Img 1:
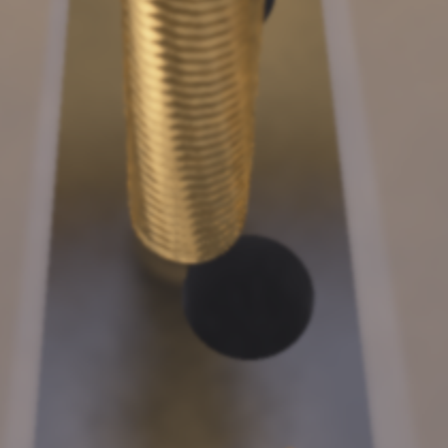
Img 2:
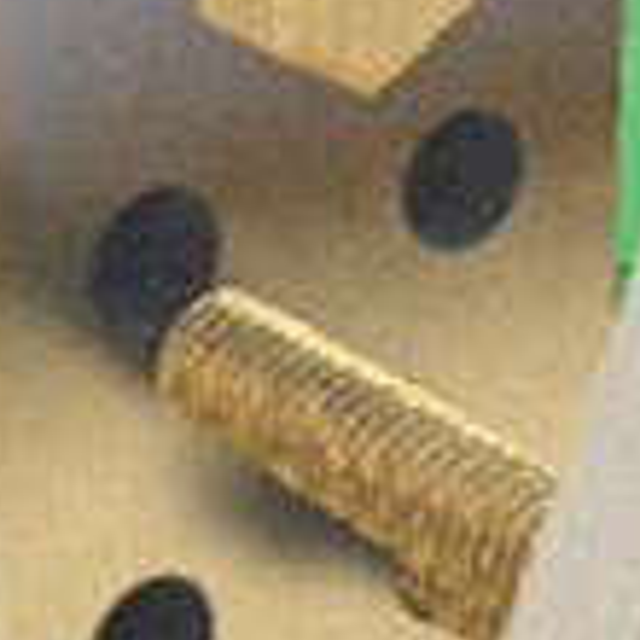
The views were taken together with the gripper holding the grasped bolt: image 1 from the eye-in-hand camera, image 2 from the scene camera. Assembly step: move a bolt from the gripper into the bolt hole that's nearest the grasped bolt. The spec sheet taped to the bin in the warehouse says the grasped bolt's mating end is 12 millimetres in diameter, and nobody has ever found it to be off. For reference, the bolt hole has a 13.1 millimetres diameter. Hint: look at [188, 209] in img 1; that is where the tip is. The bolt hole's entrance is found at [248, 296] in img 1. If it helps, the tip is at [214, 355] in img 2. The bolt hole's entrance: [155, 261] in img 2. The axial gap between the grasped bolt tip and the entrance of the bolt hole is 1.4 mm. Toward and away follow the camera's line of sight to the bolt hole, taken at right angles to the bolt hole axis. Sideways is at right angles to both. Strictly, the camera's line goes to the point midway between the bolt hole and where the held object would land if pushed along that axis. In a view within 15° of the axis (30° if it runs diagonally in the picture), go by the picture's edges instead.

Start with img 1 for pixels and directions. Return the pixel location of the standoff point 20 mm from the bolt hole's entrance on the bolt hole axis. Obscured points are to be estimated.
[255, 214]
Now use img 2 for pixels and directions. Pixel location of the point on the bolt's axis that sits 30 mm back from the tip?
[442, 494]
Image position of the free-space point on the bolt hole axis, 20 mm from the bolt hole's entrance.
[302, 349]
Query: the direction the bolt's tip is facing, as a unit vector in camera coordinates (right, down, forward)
[-0.51, -0.21, 0.83]
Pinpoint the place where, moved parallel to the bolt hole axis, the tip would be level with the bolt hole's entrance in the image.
[205, 349]
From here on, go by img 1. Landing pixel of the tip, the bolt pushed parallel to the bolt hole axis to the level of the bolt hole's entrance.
[188, 215]
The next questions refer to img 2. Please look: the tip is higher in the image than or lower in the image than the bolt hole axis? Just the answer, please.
Lower
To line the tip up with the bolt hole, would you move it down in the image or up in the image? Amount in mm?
Up, 4 mm
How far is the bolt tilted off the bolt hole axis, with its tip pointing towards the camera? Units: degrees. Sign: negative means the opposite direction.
0.0
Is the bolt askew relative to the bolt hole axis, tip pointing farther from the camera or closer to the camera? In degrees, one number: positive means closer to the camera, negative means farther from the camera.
0.0
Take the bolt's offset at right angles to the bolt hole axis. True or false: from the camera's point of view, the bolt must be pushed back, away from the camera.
False
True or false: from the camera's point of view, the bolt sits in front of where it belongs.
False
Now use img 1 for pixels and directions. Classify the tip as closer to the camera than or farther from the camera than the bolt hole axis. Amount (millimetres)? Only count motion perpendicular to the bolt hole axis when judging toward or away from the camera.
Farther, 8 mm
